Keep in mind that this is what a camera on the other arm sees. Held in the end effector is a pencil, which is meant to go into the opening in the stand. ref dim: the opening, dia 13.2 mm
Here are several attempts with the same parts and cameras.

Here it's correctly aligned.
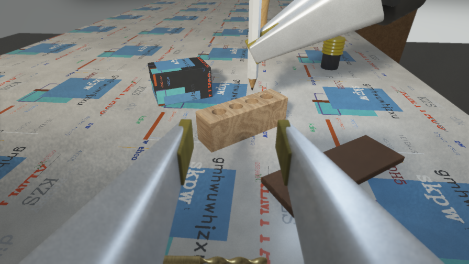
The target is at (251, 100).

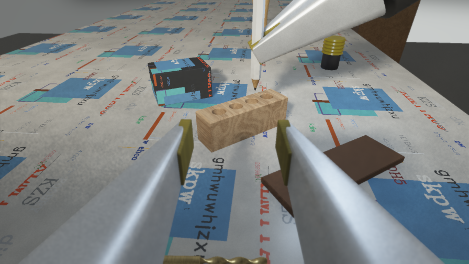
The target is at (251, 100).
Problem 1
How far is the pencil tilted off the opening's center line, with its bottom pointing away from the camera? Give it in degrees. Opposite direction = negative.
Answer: 1
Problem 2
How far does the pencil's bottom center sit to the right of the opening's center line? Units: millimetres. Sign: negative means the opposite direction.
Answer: 3

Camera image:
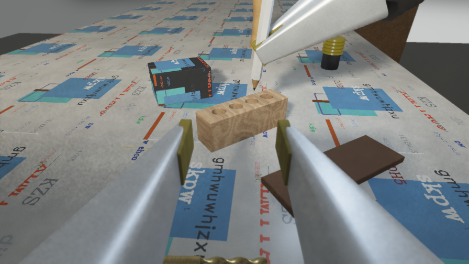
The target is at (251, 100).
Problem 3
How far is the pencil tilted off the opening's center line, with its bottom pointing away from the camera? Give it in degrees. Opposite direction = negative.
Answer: 3
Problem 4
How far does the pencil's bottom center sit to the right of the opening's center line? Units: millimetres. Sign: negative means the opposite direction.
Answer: 2

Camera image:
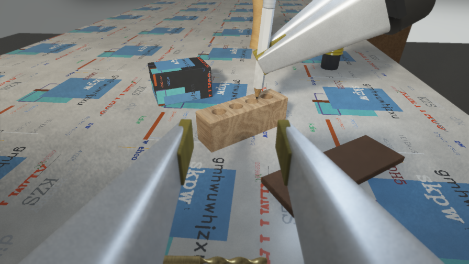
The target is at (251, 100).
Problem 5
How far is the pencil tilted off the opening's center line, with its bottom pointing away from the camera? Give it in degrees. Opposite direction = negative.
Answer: 1
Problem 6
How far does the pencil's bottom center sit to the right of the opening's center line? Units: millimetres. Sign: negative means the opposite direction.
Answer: 5

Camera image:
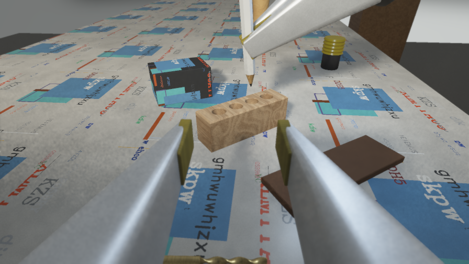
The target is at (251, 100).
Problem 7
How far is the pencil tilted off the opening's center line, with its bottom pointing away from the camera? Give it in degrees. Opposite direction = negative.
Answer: 1
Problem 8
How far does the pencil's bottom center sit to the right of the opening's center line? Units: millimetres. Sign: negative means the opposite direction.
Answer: -1

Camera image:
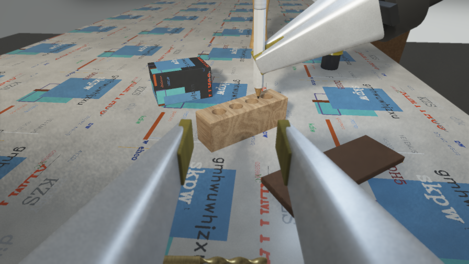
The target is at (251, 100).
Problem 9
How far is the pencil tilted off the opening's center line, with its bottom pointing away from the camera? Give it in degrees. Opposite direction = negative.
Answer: 1
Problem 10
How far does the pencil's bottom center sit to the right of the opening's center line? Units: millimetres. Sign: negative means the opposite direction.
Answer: 6

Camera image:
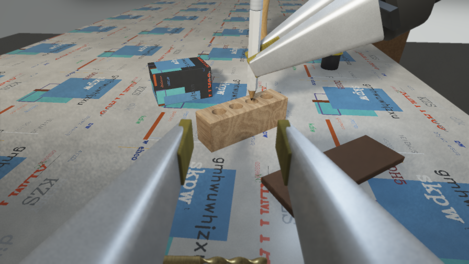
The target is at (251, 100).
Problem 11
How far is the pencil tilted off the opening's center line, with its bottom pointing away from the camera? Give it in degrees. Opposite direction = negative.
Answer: 5
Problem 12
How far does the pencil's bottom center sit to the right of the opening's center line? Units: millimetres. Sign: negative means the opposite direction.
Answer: 0

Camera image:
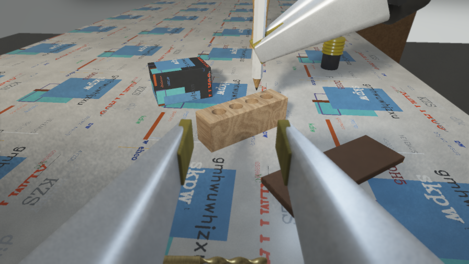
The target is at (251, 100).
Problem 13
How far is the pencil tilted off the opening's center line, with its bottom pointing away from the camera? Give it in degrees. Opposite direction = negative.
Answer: 0
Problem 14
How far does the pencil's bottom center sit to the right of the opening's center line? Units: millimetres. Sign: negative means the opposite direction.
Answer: 4
